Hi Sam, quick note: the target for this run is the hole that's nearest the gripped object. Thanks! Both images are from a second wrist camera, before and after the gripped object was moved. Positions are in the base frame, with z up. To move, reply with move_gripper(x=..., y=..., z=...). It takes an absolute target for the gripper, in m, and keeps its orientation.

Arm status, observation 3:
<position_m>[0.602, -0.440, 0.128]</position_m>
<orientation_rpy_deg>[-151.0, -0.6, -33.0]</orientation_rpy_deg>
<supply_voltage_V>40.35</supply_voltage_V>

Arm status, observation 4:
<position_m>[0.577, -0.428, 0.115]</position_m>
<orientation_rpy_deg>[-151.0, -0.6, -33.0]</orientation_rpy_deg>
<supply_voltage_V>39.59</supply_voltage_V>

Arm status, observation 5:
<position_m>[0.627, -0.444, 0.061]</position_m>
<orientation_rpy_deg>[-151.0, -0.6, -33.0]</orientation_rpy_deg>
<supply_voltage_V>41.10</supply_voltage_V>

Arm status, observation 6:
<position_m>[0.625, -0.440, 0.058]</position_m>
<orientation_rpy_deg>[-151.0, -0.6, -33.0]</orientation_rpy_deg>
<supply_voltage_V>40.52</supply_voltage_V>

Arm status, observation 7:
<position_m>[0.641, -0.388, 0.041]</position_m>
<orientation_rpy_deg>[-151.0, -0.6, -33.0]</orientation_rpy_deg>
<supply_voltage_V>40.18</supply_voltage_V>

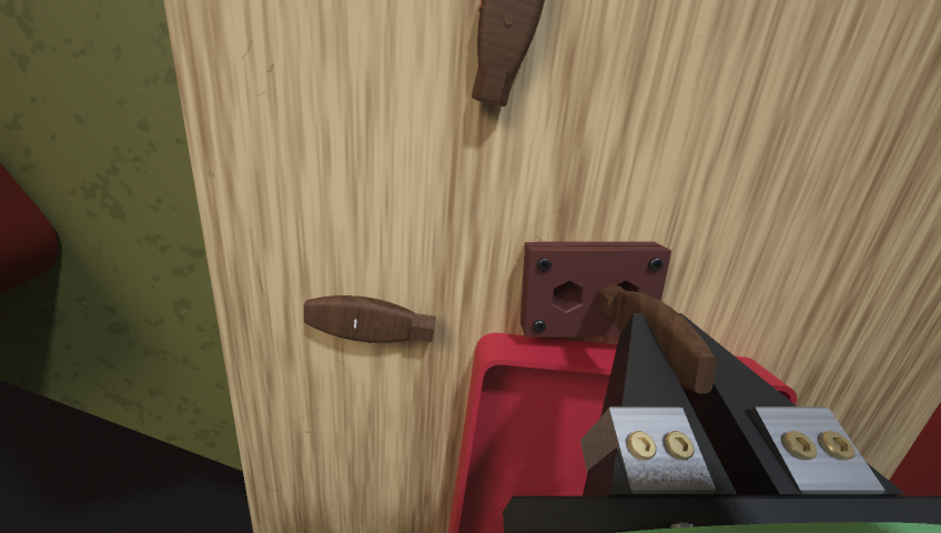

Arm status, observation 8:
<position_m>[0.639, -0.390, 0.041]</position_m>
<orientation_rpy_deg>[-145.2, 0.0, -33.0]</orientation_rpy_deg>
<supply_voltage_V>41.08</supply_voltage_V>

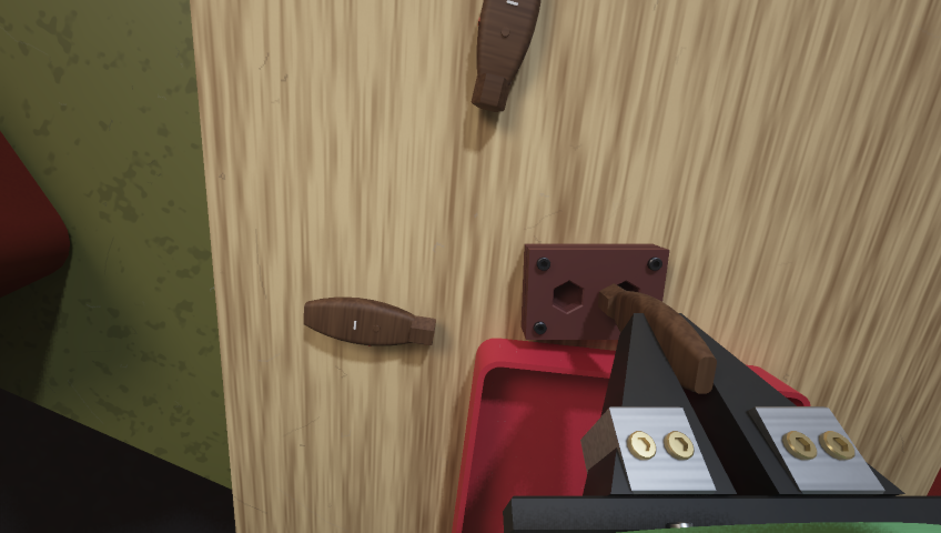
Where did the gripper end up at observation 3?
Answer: [0.602, -0.440, 0.128]
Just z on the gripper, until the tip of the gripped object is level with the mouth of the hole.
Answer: move_gripper(x=0.639, y=-0.390, z=0.041)
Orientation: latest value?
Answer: [-145.2, 0.0, -33.0]
